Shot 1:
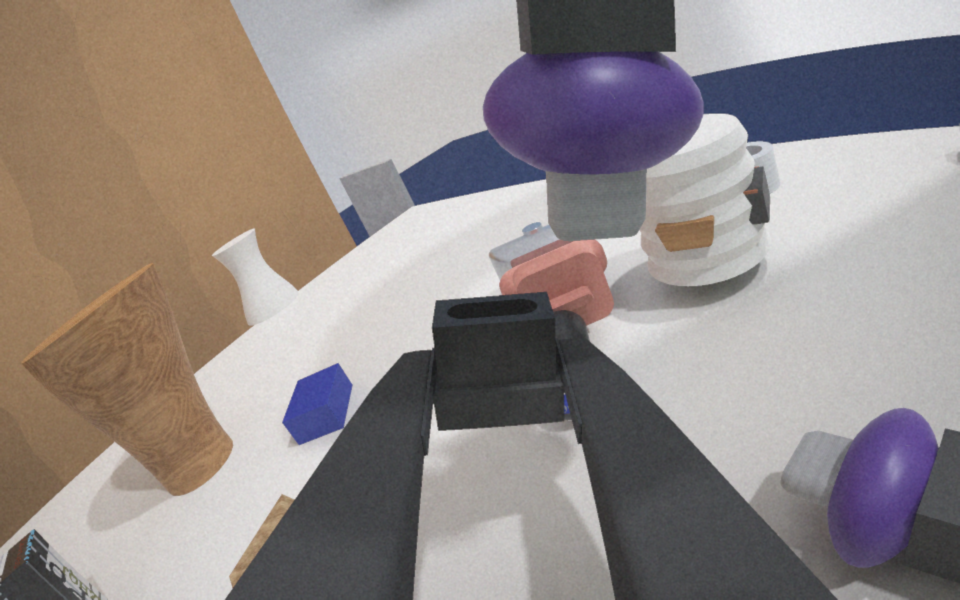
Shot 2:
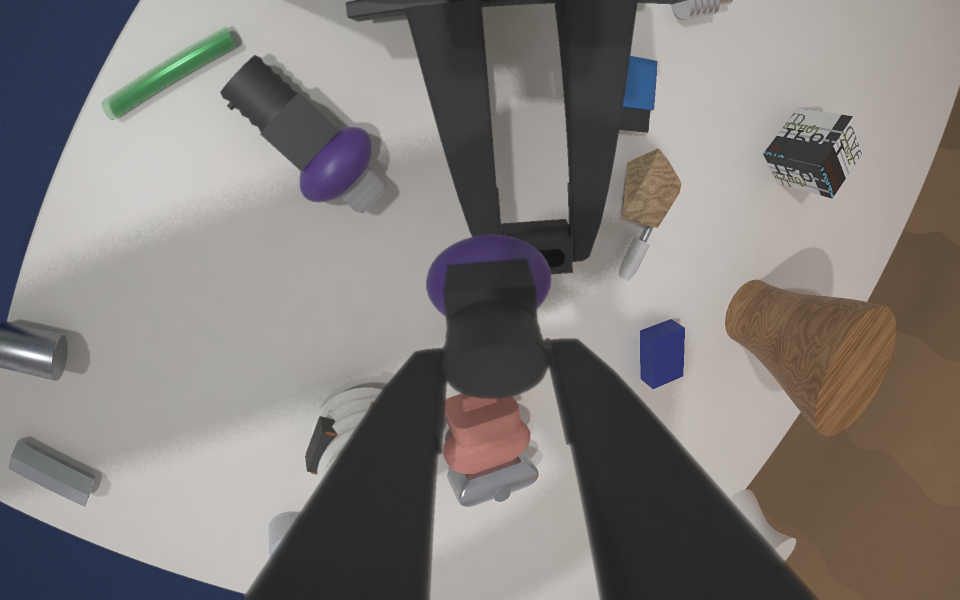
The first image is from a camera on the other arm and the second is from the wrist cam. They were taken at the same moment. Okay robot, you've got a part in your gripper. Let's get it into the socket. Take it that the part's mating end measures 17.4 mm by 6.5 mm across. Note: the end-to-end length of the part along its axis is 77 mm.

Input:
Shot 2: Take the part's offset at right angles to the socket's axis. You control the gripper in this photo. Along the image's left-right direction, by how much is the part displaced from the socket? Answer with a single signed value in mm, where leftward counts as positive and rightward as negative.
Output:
+18.3 mm

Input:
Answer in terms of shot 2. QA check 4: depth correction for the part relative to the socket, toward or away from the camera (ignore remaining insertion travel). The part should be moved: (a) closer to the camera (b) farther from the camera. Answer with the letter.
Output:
b

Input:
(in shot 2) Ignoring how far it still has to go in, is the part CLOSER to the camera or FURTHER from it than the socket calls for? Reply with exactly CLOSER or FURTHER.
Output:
CLOSER

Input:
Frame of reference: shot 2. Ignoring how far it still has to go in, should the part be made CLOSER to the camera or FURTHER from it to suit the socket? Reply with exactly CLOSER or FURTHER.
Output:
FURTHER

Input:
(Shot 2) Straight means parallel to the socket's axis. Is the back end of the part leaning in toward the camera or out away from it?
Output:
toward

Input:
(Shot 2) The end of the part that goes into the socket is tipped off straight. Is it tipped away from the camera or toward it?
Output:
away

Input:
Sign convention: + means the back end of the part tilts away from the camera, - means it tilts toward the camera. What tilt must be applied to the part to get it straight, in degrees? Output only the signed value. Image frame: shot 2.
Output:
+3
